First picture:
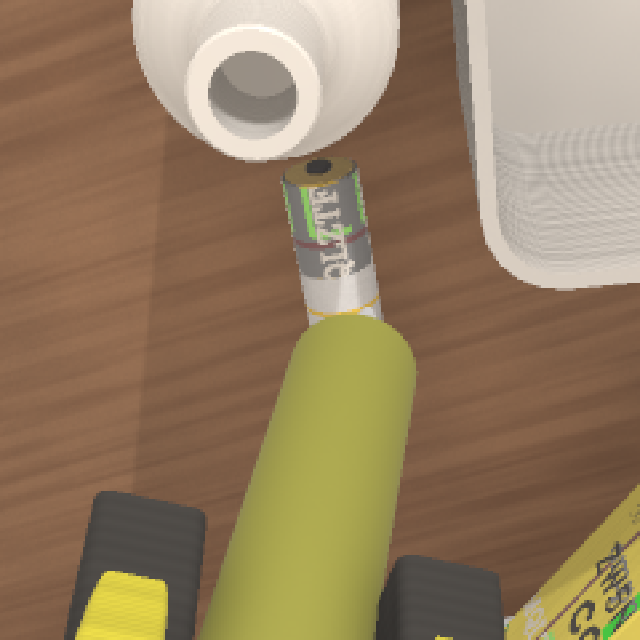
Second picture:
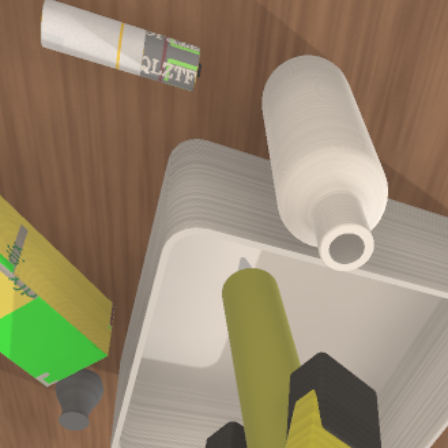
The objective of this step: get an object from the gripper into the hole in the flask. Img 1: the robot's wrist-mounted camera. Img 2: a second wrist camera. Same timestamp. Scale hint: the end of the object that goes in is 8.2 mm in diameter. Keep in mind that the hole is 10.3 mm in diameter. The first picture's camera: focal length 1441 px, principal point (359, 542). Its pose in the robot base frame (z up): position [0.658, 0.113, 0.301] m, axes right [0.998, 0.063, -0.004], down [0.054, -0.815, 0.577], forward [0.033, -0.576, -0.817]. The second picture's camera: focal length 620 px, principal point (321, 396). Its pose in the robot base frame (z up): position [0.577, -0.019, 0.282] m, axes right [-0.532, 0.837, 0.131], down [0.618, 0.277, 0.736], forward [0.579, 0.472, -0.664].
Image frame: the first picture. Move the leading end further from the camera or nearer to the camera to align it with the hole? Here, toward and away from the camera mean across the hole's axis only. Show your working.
The first picture: leading end at (367, 312), hole at (252, 96)
The second picture: leading end at (242, 259), hole at (346, 249)
Let g be the gap along the axis, d the offset away from the first picture's camera, and s the offset to the right in the first picture
s ≈ 15.7 mm
In the first picture it looks 22.0 mm out along the axis: 0.32 g + 0.94 d - 0.14 s = 22.0
In the second picture it looks -5.2 mm out along the axis: 0.59 g - 0.61 d + 0.53 s = -5.2
Solving: g = 2.7 mm, d = 24.8 mm
Answer: Nearer
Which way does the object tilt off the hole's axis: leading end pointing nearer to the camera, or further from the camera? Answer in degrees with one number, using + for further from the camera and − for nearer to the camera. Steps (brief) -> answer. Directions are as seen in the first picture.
If it were straight, the object would be seen about 26° from end-on
It's seen about 25° from end-on
Its rear end leans 26 - 25 = 1° nearer to the camera, so its leading end points further from the camera
Answer: 1
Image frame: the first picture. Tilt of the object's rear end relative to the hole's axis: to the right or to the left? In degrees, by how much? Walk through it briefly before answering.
Leading end at (367, 312)
50 mm back along its center line: (314, 530)
If it were straight, that would be at (368, 545)
The difference has a component of 54.8 px to the left
At about 10.46 px/mm, that's 54.8 / 10.46 = 5.2 mm
Its rear end leans asin(5.2 / 50) = 6° that way, so its leading end points to the right
Answer: Left, 6°
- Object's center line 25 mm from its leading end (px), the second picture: (254, 312)
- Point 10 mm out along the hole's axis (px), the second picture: (352, 270)
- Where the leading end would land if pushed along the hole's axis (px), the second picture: (242, 254)
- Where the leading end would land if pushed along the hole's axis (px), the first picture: (367, 303)
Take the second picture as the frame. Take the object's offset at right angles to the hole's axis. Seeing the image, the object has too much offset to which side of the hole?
The left
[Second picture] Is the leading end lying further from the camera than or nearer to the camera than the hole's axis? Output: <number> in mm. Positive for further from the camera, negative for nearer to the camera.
-4.4
